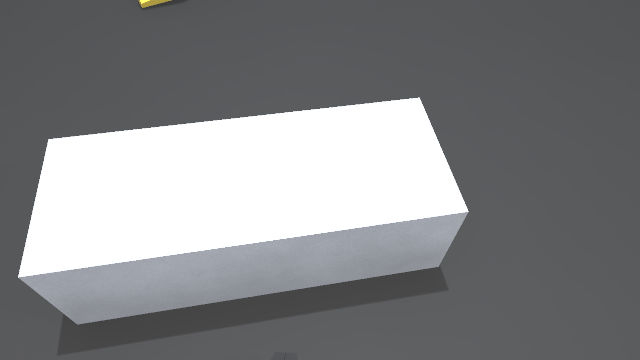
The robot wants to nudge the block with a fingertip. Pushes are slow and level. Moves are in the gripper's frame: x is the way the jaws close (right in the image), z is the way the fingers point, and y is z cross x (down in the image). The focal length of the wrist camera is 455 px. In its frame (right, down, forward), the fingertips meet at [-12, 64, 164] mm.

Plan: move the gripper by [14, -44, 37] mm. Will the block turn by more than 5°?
Yes.

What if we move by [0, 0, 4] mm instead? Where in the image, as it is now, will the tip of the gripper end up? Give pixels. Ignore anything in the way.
[286, 353]

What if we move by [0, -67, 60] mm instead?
[301, 165]
